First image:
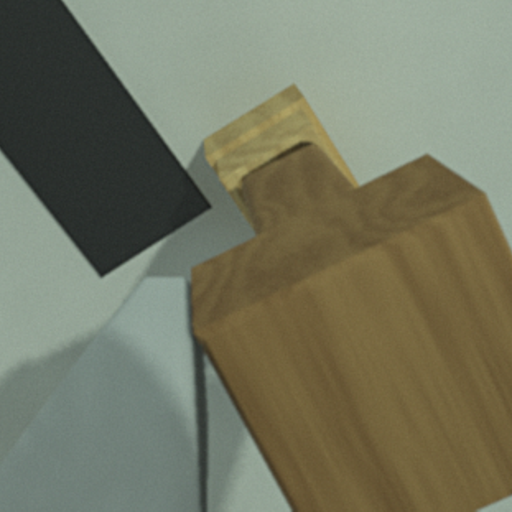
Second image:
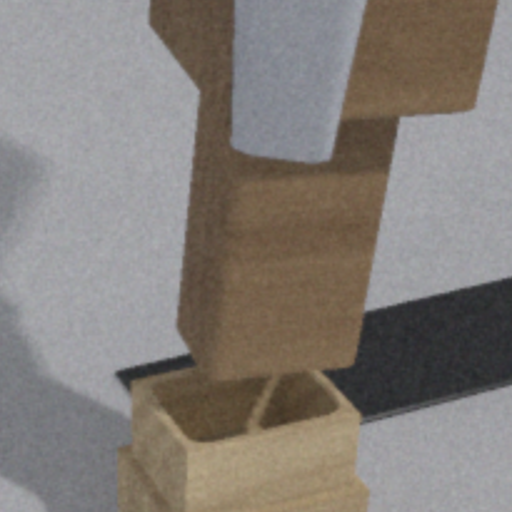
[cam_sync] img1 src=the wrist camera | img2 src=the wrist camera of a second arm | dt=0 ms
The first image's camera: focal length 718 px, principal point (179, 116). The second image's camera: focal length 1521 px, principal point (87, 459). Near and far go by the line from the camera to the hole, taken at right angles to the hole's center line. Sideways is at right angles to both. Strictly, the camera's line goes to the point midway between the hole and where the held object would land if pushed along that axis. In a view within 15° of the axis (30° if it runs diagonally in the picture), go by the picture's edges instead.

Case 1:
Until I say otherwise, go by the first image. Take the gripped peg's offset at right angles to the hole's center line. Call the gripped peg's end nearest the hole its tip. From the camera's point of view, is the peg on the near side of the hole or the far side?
The near side.
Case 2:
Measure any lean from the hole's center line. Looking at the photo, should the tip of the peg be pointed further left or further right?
It should be pointed further right.
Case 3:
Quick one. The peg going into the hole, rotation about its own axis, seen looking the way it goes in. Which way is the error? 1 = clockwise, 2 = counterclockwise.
1
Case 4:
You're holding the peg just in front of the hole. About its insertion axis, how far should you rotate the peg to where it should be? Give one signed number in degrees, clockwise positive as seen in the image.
-6°
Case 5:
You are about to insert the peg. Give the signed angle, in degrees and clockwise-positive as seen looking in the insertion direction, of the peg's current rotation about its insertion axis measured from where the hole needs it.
+6°
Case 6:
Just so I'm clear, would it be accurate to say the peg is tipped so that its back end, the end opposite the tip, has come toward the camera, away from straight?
Yes
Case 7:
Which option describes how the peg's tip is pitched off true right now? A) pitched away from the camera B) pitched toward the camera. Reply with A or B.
A
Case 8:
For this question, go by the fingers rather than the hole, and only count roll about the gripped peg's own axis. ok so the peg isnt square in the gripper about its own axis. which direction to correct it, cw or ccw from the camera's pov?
cw
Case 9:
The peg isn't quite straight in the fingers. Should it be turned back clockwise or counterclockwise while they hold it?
It should be turned back clockwise, 27 degrees.
